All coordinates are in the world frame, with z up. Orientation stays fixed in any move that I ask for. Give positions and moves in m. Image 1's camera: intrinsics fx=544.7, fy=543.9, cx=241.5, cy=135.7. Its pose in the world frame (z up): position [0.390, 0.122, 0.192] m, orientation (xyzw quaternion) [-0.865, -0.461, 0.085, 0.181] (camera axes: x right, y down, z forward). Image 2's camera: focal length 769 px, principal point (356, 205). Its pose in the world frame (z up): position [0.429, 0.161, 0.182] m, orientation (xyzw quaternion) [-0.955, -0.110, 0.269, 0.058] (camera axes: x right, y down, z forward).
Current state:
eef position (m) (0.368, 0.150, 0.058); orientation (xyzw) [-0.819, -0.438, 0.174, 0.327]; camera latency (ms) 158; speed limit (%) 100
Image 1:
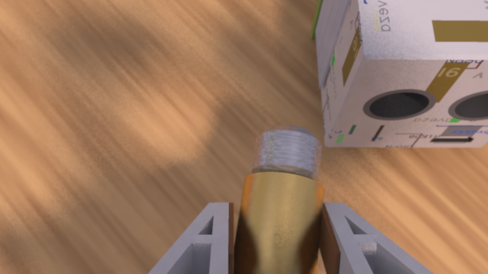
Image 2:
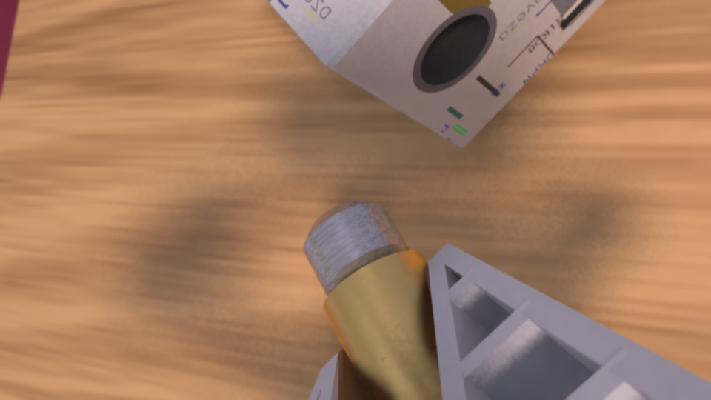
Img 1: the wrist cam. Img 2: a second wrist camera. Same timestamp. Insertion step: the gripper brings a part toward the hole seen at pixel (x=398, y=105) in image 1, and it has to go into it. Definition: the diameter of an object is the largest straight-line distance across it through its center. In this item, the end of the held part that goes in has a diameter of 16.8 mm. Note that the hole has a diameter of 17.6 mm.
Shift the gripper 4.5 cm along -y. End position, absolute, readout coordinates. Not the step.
(0.368, 0.105, 0.058)
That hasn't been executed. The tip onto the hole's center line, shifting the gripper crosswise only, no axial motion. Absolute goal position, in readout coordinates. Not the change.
(0.388, 0.180, 0.039)
